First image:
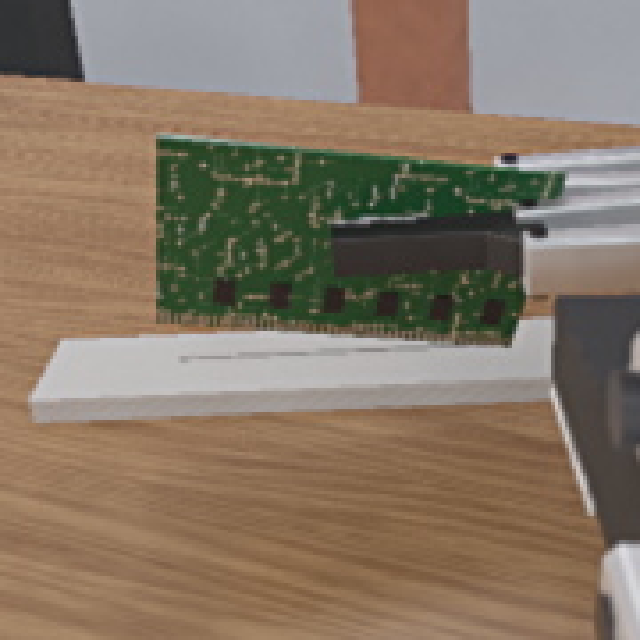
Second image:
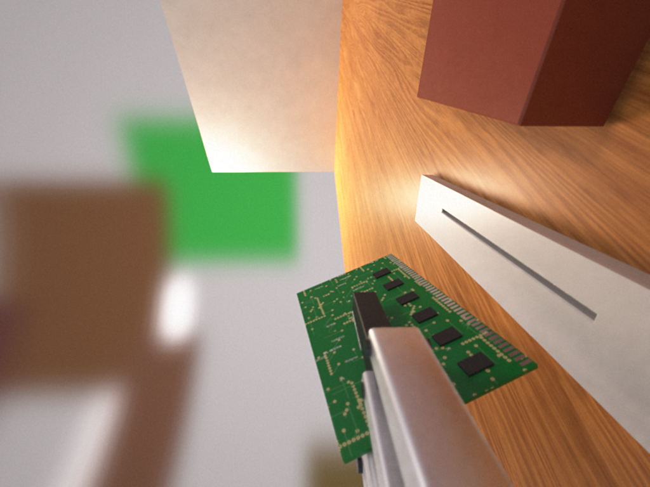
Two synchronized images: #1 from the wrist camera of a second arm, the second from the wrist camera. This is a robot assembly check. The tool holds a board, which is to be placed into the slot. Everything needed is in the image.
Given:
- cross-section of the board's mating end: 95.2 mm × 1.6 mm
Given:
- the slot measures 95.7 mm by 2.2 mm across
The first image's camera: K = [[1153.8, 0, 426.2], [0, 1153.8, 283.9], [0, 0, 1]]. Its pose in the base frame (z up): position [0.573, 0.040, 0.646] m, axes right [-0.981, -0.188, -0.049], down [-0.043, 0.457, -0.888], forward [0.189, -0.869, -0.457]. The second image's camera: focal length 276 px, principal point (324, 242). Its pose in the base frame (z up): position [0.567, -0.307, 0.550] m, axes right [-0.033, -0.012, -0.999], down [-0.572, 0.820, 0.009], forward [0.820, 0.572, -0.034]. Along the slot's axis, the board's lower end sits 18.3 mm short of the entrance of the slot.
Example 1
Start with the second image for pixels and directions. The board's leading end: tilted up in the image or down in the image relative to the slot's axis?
up
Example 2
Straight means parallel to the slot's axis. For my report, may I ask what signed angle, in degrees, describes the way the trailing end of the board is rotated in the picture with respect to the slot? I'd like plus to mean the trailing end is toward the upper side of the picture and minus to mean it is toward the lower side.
-22°
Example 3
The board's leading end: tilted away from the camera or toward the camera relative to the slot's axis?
away
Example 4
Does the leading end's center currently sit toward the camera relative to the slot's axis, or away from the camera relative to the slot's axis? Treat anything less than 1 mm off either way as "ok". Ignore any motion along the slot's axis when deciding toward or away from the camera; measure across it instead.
away
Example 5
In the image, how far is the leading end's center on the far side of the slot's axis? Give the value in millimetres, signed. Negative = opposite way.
10.2
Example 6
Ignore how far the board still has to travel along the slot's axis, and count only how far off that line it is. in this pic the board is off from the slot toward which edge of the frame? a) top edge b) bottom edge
b
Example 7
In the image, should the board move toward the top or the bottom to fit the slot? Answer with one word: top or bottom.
top
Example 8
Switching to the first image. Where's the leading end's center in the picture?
(337, 333)
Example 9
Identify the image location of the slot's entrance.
(344, 350)
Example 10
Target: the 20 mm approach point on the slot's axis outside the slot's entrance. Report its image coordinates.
(338, 289)
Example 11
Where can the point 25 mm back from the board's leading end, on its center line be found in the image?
(348, 268)
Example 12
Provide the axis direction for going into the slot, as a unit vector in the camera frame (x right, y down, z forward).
[0.05, 0.89, 0.46]
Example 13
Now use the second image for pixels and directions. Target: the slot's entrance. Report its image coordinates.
(489, 244)
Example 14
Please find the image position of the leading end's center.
(439, 290)
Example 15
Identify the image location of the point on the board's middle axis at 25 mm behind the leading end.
(389, 312)
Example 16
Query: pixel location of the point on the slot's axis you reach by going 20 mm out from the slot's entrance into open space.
(443, 244)
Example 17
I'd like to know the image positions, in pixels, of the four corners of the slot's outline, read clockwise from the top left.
(443, 209), (589, 309), (586, 316), (443, 213)
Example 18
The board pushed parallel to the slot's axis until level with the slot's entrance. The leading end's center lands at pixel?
(478, 290)
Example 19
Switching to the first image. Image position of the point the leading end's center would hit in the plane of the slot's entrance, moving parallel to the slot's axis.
(343, 391)
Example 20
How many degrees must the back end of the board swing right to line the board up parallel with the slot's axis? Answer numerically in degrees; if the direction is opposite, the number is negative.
-10
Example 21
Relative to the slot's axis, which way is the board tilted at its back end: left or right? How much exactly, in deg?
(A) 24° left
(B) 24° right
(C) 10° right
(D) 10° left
C
